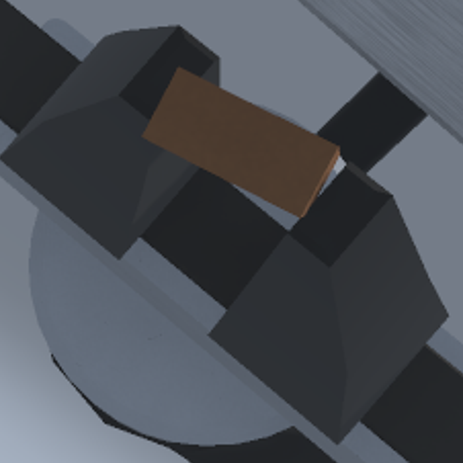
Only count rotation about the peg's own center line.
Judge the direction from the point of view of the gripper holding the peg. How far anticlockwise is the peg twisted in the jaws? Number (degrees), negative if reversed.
-12

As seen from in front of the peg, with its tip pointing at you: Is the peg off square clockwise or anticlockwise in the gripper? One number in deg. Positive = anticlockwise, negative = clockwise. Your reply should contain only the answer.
12

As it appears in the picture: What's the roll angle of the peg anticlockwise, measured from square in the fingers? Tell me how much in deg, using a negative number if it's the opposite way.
12
